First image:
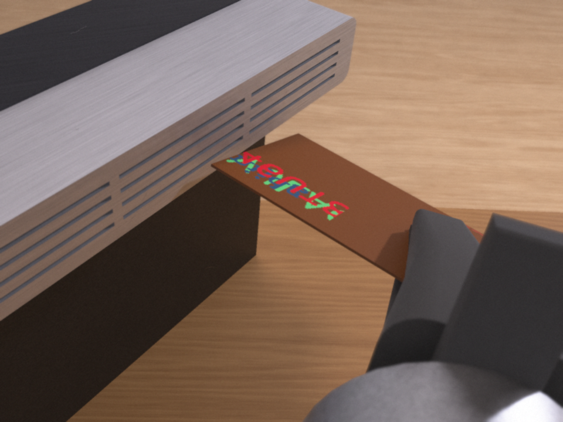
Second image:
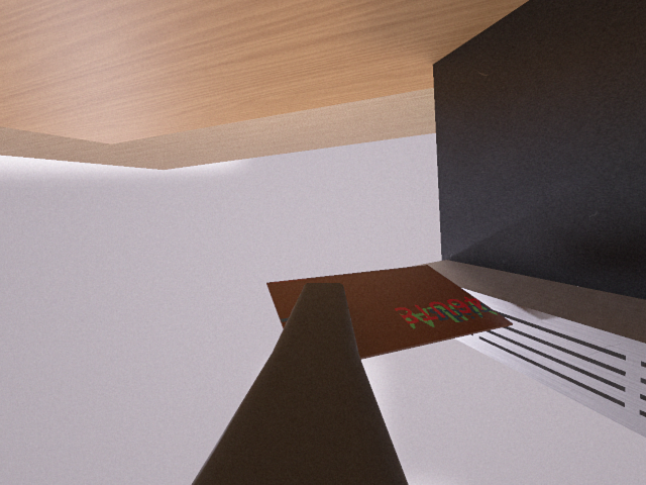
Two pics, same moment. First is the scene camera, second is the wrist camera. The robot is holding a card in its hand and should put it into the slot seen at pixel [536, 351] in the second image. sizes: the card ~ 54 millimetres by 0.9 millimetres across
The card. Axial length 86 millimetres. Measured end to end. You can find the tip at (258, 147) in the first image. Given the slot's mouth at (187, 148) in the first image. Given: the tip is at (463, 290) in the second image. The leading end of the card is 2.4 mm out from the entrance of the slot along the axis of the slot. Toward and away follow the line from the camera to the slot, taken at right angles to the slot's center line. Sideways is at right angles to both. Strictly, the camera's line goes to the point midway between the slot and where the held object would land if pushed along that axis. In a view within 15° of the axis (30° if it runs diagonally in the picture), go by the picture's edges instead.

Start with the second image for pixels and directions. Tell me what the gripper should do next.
Tilt the card's back end 3° down in the image, pivoting on its tip. Roll it 16° counterclockwise, as seen from its back end. Shift the card 31 mm down in the image and 21 mm towards the camera. Then guide it straight in.
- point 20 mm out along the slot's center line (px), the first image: (239, 175)
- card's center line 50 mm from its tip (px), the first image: (379, 217)
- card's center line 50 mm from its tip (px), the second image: (367, 305)
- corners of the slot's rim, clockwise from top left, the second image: (480, 326), (621, 385), (621, 390), (480, 329)
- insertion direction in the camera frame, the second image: [0.92, -0.12, 0.36]
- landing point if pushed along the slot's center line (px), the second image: (467, 289)
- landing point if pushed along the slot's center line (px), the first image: (252, 145)
